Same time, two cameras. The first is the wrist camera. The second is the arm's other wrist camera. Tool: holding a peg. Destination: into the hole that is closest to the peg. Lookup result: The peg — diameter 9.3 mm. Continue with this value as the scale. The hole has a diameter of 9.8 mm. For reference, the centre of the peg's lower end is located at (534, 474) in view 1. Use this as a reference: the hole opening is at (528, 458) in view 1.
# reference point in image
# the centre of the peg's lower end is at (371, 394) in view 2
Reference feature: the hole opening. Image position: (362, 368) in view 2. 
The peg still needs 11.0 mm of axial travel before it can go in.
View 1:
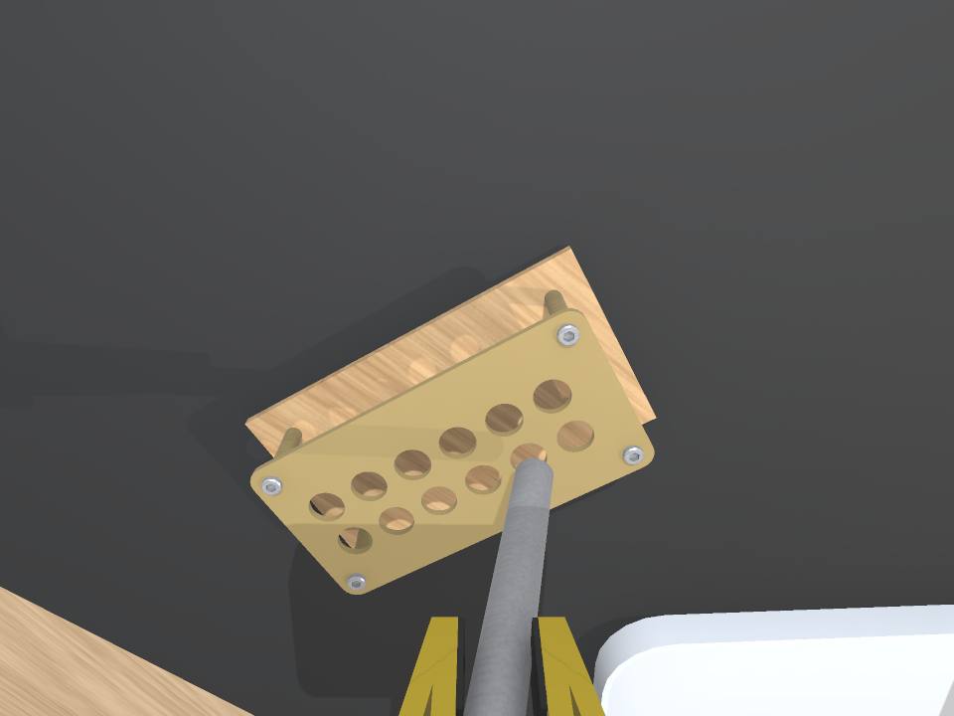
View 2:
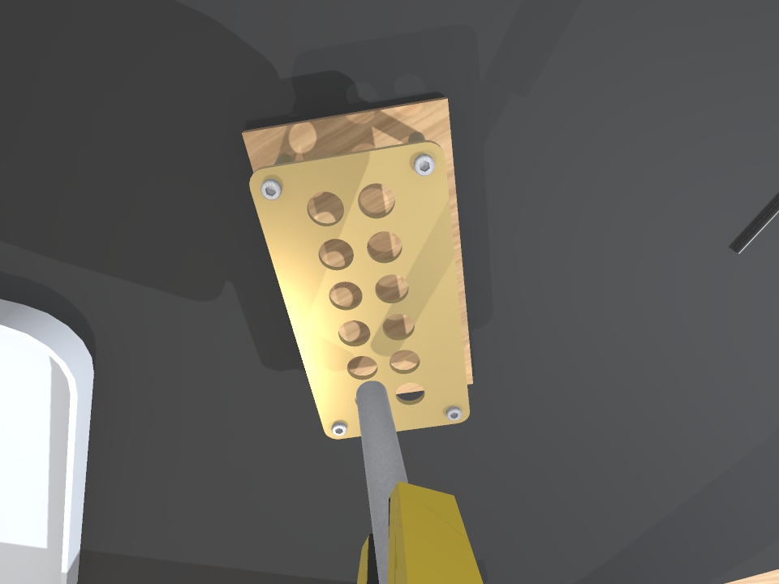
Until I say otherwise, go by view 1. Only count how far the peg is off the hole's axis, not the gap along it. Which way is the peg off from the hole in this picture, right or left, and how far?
Right, 0.7 mm

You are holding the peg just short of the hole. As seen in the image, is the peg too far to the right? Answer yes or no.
Yes

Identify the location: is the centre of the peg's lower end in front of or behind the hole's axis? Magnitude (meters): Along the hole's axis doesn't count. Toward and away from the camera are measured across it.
0.0030 m in front

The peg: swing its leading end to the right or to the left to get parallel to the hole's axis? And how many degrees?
12° left

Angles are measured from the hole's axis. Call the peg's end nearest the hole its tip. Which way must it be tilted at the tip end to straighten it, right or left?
left

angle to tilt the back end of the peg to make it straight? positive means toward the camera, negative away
-4°

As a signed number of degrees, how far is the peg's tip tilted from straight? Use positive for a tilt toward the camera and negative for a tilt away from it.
-4°

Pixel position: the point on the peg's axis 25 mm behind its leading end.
(522, 543)

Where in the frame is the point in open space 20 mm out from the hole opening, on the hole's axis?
(537, 508)

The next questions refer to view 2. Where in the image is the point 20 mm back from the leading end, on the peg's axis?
(378, 433)

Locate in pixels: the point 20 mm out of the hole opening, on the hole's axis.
(361, 412)

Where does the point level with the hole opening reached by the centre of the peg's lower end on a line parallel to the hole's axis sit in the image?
(371, 370)

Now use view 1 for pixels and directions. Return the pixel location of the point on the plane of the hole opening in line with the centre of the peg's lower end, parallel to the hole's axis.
(529, 448)
